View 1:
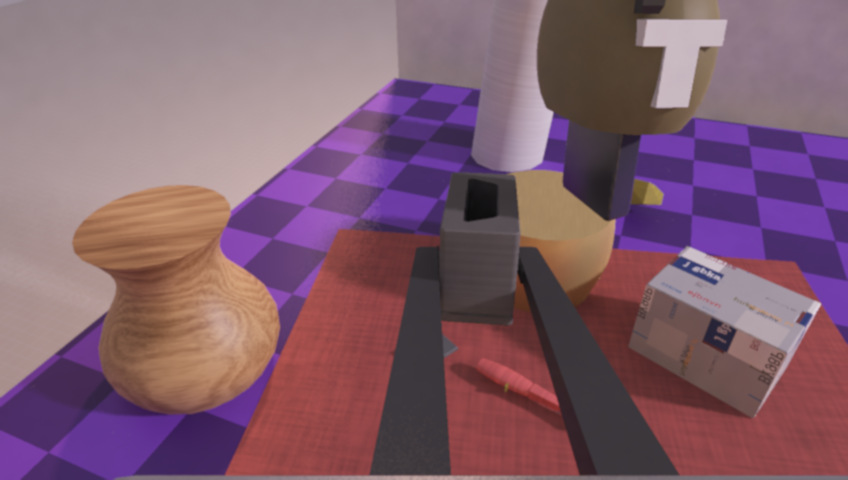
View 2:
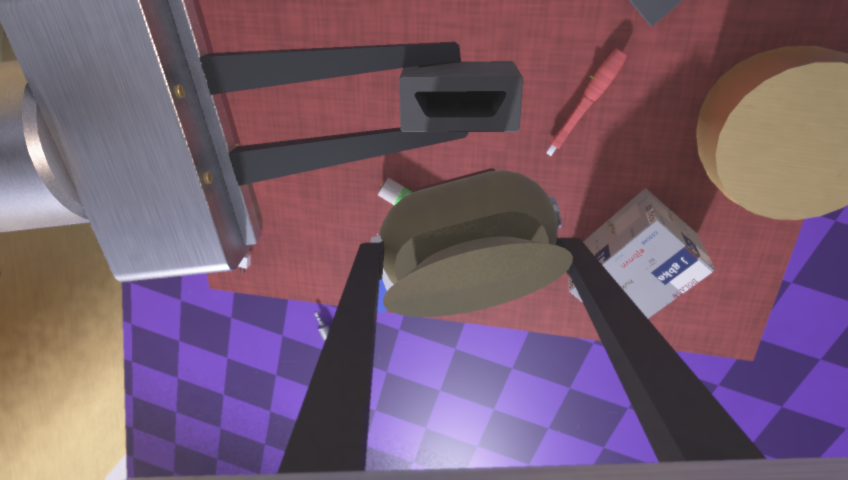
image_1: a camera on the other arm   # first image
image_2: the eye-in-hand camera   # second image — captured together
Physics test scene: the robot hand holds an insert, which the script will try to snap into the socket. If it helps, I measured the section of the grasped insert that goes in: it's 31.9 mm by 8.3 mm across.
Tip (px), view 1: (595, 201)
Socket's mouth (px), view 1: (481, 198)
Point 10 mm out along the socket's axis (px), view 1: (483, 165)
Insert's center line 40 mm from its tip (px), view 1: (615, 52)
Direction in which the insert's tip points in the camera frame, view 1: [-0.01, 0.92, 0.38]
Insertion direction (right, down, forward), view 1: [0.00, 0.89, 0.45]
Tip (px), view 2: (456, 187)
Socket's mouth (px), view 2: (460, 104)
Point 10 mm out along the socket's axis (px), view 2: (460, 111)
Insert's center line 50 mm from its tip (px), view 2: (469, 247)
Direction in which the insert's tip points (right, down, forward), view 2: [-0.02, -0.45, 0.89]
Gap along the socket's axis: 1 mm
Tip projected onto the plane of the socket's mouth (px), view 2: (456, 186)
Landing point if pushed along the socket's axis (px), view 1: (595, 205)
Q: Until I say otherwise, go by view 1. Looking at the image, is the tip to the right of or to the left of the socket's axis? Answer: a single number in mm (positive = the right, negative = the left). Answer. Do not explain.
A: +32
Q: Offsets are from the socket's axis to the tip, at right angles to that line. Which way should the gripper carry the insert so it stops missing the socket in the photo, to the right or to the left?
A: It should carry it to the left.
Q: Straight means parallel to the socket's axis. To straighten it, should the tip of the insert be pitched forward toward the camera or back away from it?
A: The tip should be pitched back away from the camera.
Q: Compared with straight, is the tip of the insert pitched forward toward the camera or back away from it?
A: The tip is pitched forward toward the camera.
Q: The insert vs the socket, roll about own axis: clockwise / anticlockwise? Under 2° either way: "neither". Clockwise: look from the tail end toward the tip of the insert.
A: Anticlockwise
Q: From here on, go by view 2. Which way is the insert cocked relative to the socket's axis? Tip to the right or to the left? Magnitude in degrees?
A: Left, 4°
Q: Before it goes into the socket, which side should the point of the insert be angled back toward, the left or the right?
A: It should be angled back toward the right.
